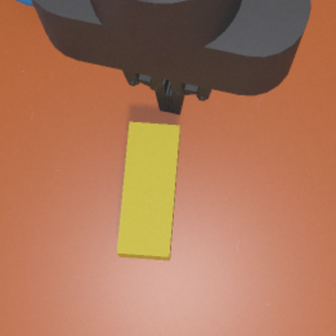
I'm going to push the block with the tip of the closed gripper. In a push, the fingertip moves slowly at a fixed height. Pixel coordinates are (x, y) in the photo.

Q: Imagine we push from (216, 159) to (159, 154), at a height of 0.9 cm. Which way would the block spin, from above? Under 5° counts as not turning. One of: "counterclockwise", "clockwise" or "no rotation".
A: counterclockwise
